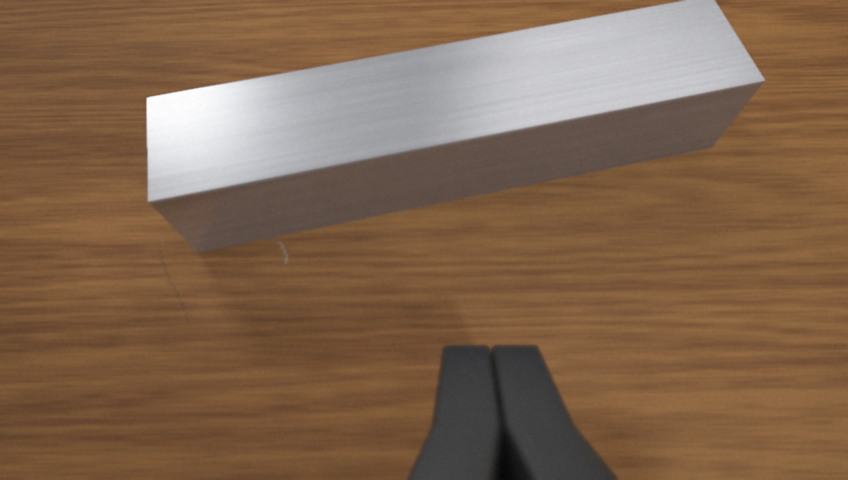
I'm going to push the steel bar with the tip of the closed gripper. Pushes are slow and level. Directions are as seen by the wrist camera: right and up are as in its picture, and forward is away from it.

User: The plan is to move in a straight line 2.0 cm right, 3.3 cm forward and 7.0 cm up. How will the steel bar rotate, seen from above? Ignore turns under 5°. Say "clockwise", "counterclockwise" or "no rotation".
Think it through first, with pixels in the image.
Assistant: The push goes from [488, 389] to [554, 62].
In the image, it goes mostly up.
The center of mass is at [453, 125].
The push's line passes right of the center of mass.
Pushing up, right of the center of mass, turns it counterclockwise.
Answer: counterclockwise
